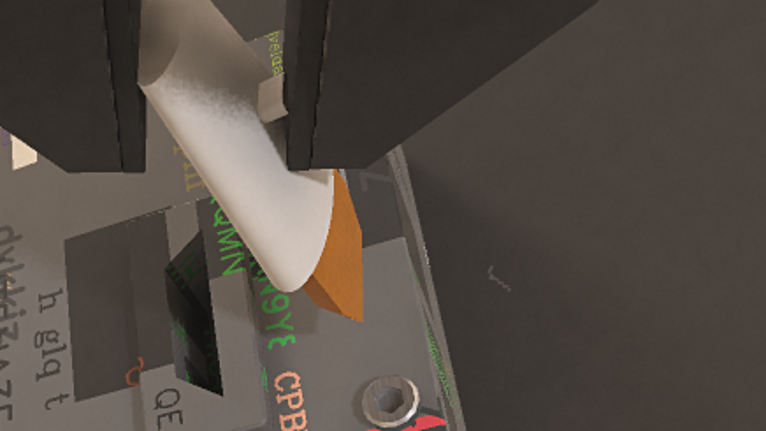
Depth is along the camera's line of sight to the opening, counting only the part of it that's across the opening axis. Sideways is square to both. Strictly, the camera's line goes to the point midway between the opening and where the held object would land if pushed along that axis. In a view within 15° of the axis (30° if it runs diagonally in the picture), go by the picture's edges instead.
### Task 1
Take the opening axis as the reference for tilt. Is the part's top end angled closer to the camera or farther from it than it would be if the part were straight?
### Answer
It's angled farther from the camera.
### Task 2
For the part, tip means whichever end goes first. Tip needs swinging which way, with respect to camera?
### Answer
Away from the camera.
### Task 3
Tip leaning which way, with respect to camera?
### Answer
Toward the camera.
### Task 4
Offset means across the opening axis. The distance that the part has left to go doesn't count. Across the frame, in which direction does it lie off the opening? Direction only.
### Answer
right
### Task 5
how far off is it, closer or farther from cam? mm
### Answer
closer, 10 mm
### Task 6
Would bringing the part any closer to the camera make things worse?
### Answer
Yes
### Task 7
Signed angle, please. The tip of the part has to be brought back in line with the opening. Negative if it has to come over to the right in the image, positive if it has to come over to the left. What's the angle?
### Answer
7°
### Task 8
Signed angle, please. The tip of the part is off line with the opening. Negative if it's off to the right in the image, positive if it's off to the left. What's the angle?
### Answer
-7°
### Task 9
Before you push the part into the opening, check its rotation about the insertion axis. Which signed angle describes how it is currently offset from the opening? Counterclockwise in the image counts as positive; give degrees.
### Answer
-6°
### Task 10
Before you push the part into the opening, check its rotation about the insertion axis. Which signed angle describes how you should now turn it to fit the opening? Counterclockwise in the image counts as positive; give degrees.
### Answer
+6°
